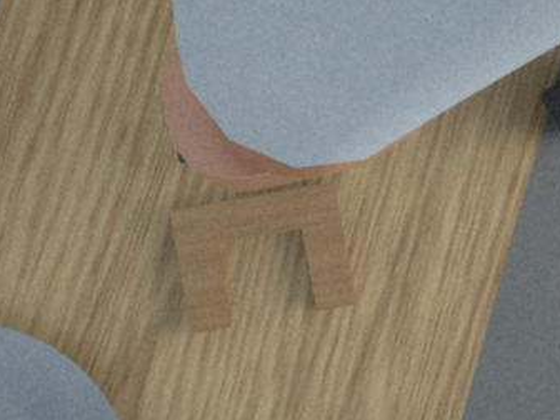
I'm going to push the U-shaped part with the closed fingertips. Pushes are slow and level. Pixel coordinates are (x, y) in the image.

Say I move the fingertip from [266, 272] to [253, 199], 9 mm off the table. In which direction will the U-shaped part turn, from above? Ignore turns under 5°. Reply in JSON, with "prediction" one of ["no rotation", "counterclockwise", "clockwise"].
{"prediction": "no rotation"}
